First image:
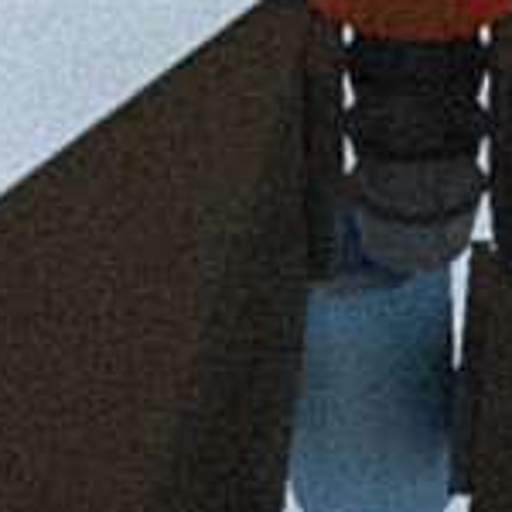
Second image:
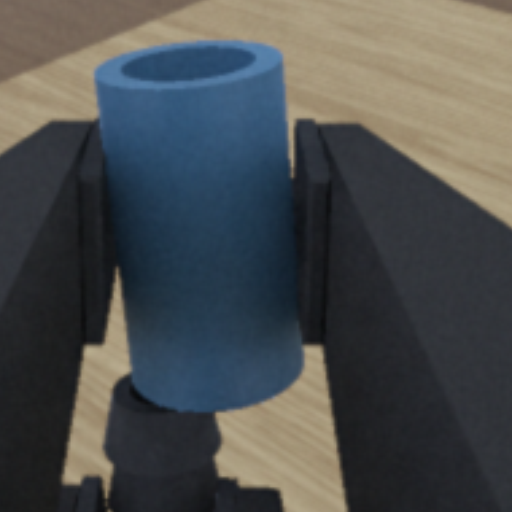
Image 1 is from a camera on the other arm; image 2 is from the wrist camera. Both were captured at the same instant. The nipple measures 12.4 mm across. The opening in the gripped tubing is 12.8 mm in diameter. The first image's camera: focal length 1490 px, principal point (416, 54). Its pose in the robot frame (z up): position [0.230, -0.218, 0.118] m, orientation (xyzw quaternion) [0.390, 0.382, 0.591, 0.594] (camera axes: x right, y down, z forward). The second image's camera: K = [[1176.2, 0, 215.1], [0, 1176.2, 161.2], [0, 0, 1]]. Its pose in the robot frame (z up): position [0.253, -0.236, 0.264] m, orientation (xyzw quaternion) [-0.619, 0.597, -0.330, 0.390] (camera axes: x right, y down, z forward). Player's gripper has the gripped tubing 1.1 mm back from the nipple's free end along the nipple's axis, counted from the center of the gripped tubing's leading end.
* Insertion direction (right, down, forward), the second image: [0.04, 0.94, 0.33]
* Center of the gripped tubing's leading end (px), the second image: (218, 368)
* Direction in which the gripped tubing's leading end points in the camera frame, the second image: [0.09, 0.94, 0.32]
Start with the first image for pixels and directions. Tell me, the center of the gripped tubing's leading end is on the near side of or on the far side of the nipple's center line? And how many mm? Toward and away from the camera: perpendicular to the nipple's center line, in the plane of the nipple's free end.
Far side, 2 mm
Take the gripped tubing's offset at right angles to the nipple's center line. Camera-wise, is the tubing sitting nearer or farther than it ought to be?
farther
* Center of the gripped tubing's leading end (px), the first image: (352, 229)
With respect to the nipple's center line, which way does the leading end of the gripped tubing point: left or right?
Left
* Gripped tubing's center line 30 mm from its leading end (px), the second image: (190, 86)
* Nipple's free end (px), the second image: (159, 388)
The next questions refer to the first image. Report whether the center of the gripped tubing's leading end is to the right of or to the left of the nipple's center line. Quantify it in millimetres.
Left, 6 mm
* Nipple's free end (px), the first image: (416, 236)
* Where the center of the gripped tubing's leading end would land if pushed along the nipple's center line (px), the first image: (352, 219)
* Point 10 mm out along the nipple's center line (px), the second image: (153, 299)
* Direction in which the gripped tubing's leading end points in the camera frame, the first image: [-0.05, -0.83, -0.55]
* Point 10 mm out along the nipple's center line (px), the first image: (416, 318)
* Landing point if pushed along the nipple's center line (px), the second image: (218, 378)
